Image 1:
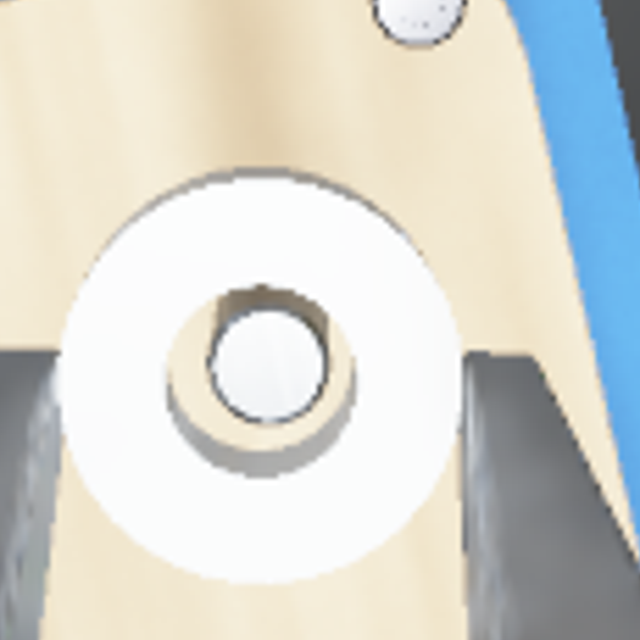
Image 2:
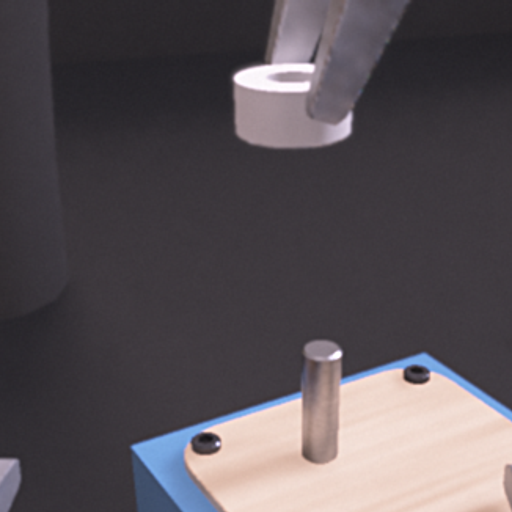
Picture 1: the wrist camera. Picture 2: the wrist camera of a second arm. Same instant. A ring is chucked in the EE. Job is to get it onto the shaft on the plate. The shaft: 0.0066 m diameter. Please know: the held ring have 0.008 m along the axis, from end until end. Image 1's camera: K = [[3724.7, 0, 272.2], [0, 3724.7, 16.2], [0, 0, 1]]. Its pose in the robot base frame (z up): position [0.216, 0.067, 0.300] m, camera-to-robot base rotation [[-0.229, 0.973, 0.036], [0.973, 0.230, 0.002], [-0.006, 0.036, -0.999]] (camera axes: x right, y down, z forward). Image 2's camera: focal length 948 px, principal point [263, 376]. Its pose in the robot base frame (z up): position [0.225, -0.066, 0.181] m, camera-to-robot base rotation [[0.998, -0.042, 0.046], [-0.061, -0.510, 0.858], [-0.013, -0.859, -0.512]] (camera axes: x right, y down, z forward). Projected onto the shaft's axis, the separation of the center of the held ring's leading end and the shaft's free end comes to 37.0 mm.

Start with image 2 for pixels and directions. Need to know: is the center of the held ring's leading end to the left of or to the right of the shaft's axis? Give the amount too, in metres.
0.0048 m left

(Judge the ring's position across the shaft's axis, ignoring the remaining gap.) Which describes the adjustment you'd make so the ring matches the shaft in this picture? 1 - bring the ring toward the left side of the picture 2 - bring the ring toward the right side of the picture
2
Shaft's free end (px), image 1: [268, 366]
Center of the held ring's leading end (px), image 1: [259, 357]
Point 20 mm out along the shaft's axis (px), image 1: [265, 420]
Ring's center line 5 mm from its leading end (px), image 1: [260, 372]
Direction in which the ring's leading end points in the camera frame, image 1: [-0.01, -0.04, 1.00]
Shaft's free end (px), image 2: [321, 348]
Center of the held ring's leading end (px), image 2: [293, 132]
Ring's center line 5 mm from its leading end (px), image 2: [293, 97]
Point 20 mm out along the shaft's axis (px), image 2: [324, 236]
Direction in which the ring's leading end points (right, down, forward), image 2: [0.02, 0.87, 0.50]
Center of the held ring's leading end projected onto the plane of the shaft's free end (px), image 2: [292, 353]
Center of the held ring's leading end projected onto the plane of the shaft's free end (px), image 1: [266, 268]

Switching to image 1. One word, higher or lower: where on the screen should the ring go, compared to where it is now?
lower

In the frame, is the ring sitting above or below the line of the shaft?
Above

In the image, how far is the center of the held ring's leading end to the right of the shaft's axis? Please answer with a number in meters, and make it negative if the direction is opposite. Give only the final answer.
-0.0001
